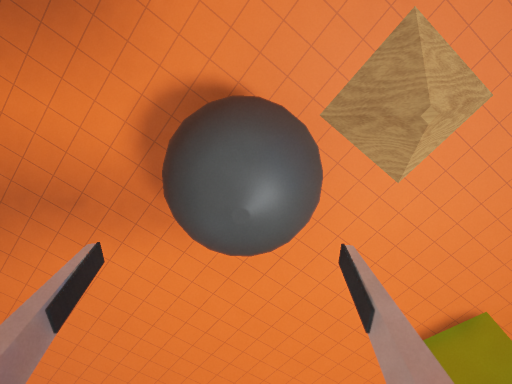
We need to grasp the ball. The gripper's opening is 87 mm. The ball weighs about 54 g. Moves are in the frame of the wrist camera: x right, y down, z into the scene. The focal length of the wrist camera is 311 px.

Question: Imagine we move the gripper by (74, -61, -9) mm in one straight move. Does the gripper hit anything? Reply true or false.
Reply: true

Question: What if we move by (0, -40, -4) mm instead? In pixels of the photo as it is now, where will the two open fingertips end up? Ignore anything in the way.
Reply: (97, 140) and (342, 142)
